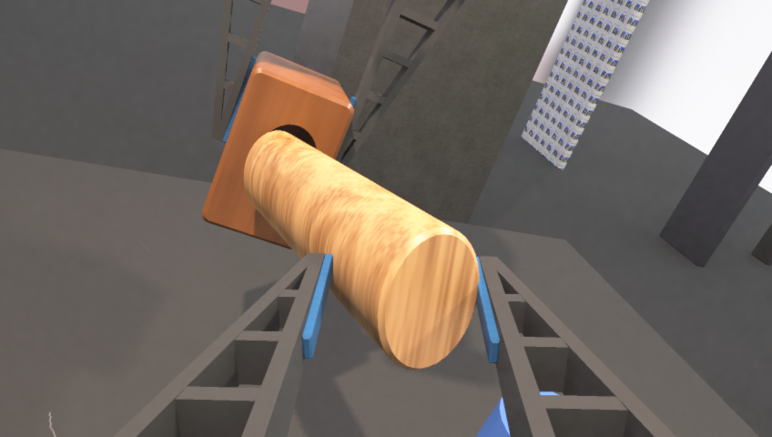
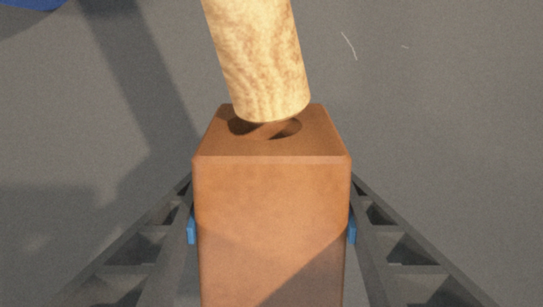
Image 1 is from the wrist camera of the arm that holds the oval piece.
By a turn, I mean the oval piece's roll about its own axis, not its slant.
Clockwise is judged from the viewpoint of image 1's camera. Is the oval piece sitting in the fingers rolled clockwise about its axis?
yes
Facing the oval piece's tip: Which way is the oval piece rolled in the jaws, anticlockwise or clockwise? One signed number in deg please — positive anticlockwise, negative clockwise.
9
